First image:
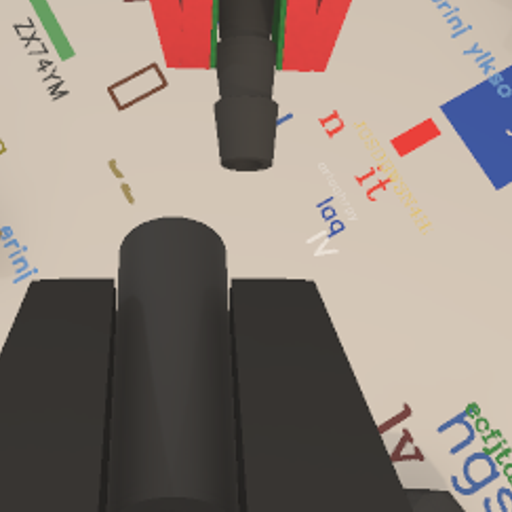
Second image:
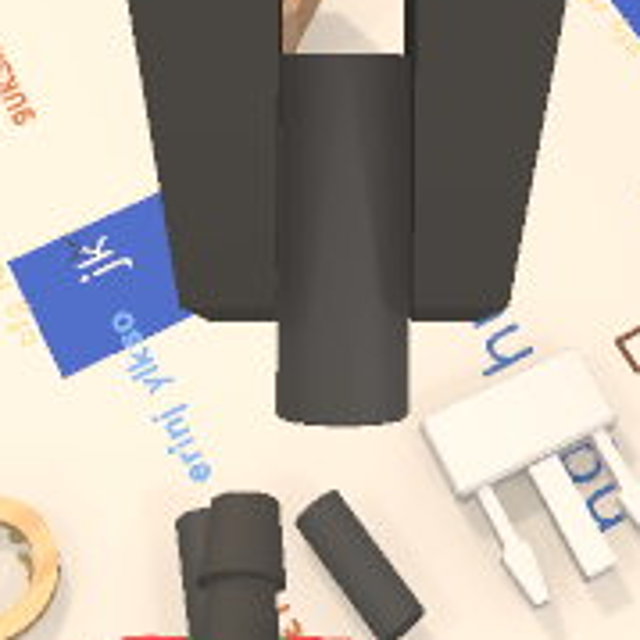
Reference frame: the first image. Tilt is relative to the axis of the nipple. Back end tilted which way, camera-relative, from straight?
Toward the camera.
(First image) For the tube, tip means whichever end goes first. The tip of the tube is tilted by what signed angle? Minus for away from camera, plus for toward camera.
-30.5°
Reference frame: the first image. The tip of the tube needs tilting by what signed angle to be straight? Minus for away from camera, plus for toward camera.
+30.5°
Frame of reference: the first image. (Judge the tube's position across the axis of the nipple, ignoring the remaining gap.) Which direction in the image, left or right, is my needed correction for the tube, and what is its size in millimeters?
Right, 7.5 mm
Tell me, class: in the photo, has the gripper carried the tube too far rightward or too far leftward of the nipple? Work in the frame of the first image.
It has carried it too far leftward.
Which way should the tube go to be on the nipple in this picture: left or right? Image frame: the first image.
right
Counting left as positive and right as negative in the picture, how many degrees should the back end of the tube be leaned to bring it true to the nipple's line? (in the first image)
1.7°
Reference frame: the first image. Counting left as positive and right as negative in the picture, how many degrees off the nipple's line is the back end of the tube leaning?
-1.7°
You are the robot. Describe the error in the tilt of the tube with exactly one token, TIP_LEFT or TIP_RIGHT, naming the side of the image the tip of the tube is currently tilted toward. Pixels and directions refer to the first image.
TIP_LEFT
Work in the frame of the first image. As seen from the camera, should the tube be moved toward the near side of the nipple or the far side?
near
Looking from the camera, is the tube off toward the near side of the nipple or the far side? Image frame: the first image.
Far side
